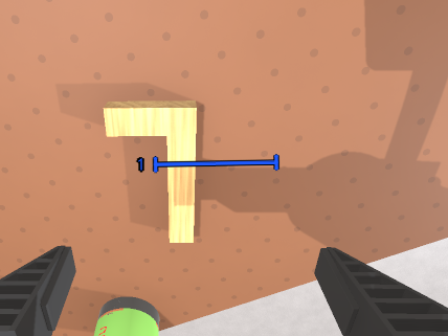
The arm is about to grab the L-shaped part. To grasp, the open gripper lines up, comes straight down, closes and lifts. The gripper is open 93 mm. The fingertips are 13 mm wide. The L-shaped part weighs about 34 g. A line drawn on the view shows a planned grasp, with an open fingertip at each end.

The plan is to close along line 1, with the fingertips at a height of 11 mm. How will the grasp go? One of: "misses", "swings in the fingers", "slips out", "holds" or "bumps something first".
holds
